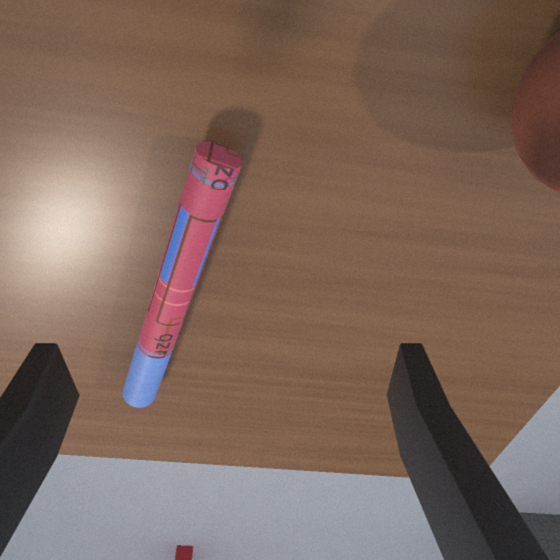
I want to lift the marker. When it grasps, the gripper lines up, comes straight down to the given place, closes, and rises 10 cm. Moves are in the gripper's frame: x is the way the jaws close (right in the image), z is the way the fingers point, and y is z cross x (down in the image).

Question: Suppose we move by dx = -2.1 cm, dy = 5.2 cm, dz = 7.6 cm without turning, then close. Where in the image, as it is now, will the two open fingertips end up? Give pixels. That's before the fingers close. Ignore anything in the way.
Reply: [109, 308] and [294, 308]

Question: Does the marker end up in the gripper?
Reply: Yes
